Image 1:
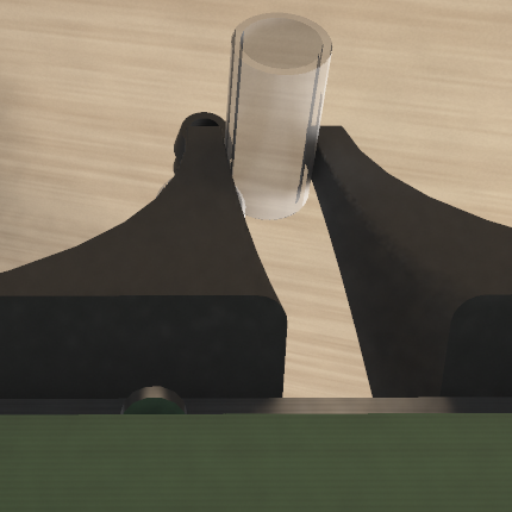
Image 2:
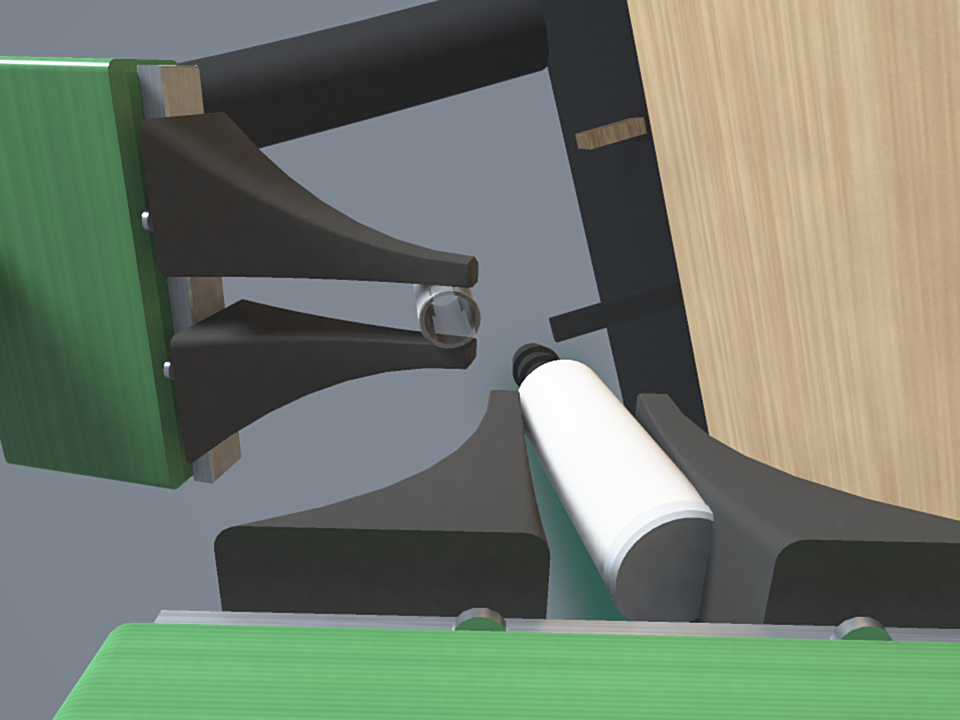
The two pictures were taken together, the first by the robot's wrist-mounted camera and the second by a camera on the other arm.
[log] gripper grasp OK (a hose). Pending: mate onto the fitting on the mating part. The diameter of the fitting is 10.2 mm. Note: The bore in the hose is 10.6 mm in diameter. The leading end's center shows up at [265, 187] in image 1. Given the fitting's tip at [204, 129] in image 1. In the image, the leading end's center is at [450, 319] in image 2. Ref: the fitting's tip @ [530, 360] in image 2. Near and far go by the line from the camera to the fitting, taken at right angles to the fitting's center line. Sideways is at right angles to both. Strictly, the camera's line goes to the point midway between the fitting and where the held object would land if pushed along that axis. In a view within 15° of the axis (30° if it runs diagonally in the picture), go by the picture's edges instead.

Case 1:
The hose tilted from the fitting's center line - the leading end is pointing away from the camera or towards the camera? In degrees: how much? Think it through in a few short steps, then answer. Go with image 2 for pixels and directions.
Leading end at [450, 319]
20 mm back along its center line: [442, 293]
If it were straight, that would be at [436, 292]
The difference has a component of 3.3 px away from the camera
At about 4.13 px/mm, that's 3.3 / 4.13 = 0.8 mm
Its tail end leans asin(0.8 / 20) = 2° that way, so its leading end points towards the camera
Final answer: Towards, 2 degrees

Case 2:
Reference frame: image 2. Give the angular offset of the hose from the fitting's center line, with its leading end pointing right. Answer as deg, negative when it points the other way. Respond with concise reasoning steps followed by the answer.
Leading end at [450, 319]
20 mm back along its center line: [442, 293]
If it were straight, that would be at [436, 292]
The difference has a component of 4.8 px right
At about 4.31 px/mm, that's 4.8 / 4.31 = 1.1 mm
Its tail end leans asin(1.1 / 20) = 3° that way, so its leading end points left
Final answer: -3

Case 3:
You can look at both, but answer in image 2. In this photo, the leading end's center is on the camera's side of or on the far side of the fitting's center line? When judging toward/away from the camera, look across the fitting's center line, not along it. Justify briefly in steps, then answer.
Image 2: leading end at [450, 319], fitting at [530, 360]
Image 1: leading end at [265, 187], fitting at [204, 129]
Let g be the gap along the axis, d the offset away from image 2's camera, and s the offset to the right in image 2
s ≈ -10.0 mm
In image 2 it looks 16.5 mm out along the axis: 0.44 g - 0.9 d - 0.07 s = 16.5
In image 1 it looks -8.1 mm out along the axis: 0.67 g + 0.31 d + 0.67 s = -8.1
Solving: g = 4.9 mm, d = -15.2 mm
Final answer: Camera's side

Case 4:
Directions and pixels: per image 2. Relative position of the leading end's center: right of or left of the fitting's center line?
Left
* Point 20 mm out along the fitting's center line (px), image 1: [210, 40]
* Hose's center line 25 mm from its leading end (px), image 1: [279, 58]
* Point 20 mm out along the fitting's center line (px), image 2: [509, 329]
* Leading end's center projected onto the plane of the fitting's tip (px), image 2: [453, 327]
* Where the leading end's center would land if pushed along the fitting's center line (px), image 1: [262, 208]

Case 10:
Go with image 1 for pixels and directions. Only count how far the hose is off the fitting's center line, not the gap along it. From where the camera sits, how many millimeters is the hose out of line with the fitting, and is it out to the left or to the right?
10.3 mm, to the right
